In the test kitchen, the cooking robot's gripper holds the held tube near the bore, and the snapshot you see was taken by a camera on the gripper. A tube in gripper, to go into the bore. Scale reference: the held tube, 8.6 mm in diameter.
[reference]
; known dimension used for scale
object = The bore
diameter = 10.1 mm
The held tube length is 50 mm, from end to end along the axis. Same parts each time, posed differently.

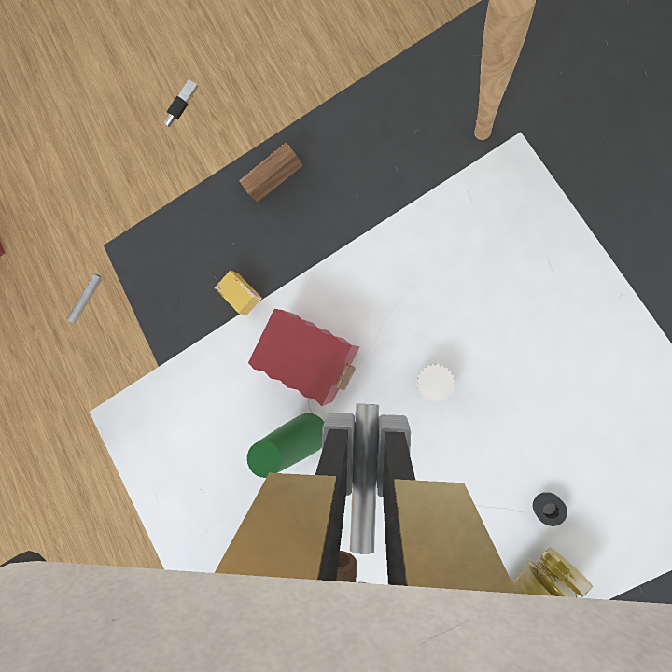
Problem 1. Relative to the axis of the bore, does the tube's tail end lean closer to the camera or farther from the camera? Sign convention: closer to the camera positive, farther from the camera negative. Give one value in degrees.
-12
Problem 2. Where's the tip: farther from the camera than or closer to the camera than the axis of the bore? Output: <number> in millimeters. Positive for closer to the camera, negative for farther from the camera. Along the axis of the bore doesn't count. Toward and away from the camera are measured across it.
6.1
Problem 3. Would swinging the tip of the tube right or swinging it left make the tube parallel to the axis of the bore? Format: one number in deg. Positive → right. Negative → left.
1
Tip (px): x=362, y=550
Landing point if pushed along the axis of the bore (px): x=361, y=570
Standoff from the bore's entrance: 6.9 mm

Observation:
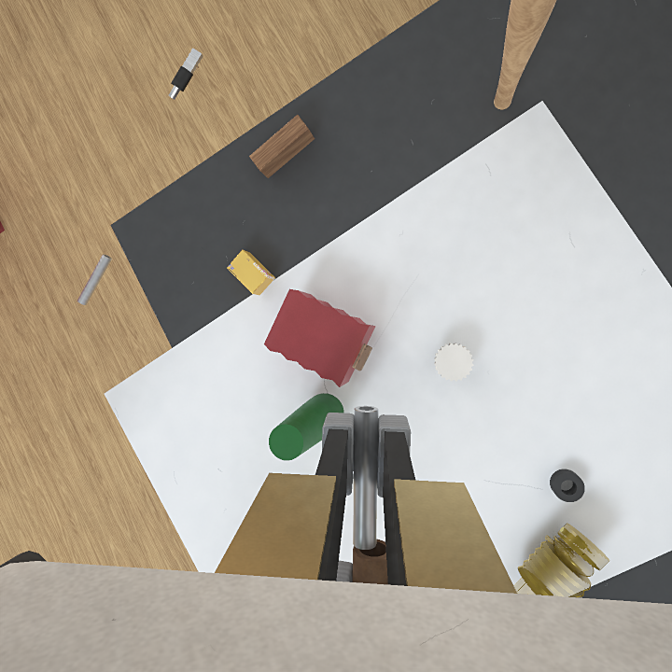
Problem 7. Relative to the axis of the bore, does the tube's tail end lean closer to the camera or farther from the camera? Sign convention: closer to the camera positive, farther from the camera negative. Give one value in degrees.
0
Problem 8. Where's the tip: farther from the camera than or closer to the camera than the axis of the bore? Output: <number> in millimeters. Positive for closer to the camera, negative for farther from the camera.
-1.3
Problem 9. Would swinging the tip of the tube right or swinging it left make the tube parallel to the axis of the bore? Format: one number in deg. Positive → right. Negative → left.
0
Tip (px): x=364, y=543
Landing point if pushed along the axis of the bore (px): x=364, y=546
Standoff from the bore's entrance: 1.1 mm

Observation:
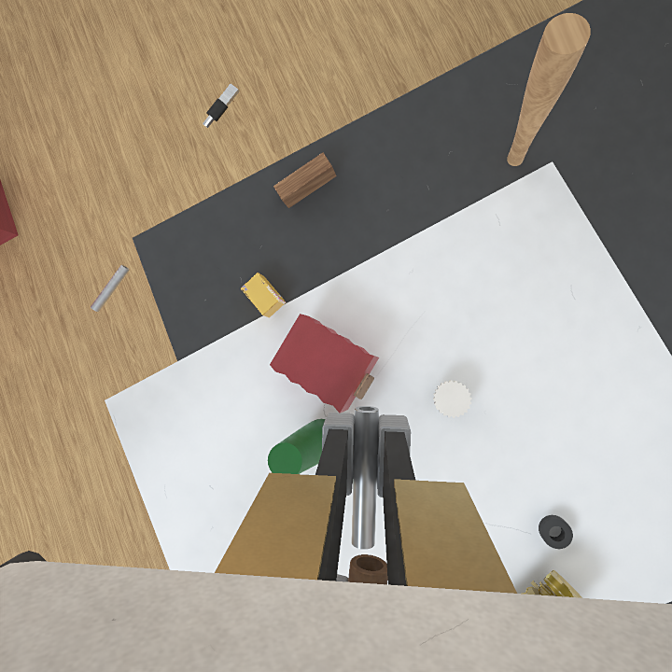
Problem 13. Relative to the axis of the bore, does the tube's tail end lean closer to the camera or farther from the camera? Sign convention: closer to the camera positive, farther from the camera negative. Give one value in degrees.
5
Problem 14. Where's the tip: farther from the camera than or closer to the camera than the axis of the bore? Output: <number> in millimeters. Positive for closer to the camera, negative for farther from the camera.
3.3
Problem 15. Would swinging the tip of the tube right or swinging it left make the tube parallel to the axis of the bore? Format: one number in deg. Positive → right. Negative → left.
-4
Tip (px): x=363, y=542
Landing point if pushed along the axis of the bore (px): x=360, y=566
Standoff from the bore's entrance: 8.9 mm

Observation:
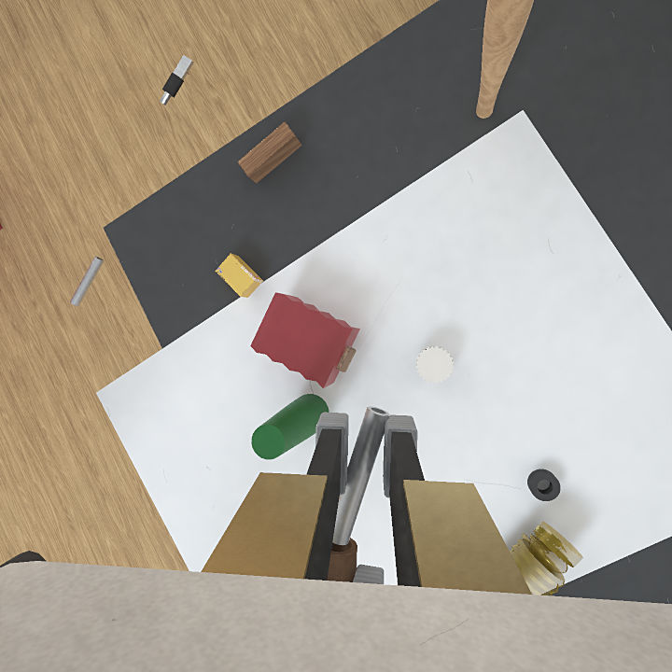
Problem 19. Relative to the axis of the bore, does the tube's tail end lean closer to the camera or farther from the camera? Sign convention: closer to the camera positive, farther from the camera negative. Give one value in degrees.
1
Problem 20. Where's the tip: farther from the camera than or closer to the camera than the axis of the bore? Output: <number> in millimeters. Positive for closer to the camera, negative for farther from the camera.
6.8
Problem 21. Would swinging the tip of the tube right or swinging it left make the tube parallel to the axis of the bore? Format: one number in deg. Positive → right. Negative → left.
16
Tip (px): x=337, y=537
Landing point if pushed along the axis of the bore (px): x=337, y=554
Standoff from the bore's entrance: 6.4 mm
